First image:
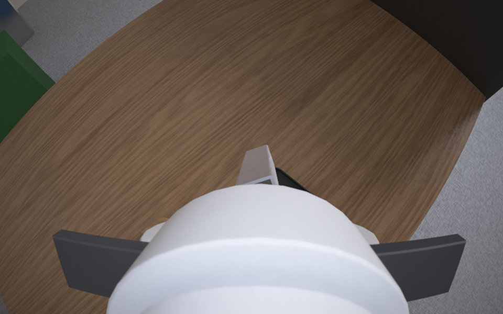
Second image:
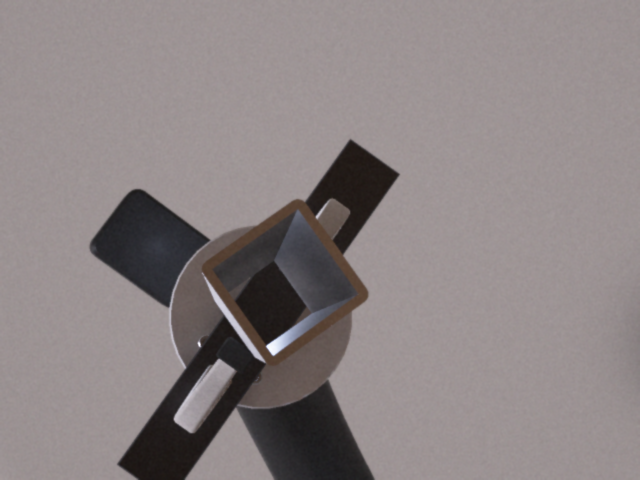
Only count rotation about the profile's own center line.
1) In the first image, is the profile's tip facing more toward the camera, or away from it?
away
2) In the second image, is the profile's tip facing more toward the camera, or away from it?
toward
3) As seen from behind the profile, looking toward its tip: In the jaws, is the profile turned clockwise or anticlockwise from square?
anticlockwise
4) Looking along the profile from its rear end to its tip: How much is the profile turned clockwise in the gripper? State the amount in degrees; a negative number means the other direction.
-19
